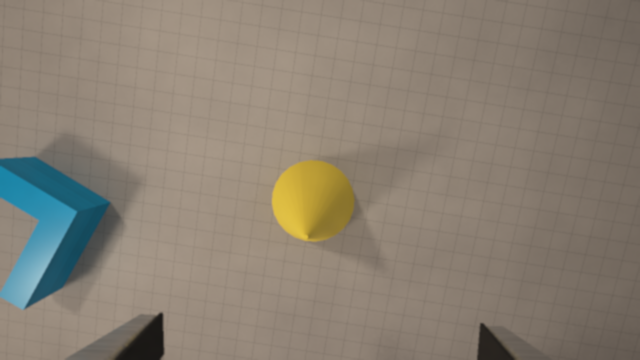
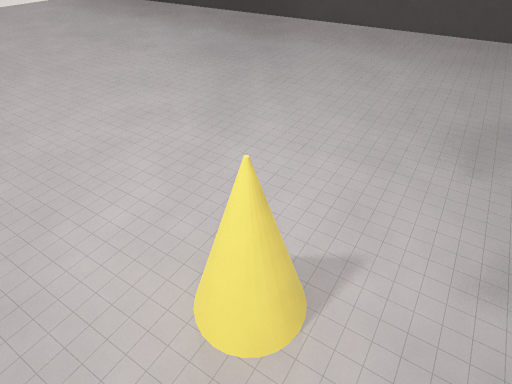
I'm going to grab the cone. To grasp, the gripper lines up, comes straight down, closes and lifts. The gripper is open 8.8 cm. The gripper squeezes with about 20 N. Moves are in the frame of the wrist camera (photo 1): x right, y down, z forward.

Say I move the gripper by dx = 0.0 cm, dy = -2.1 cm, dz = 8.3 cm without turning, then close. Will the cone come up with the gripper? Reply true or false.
true

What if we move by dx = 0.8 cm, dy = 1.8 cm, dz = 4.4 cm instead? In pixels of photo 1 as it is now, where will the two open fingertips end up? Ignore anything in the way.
(233, 327) and (447, 334)
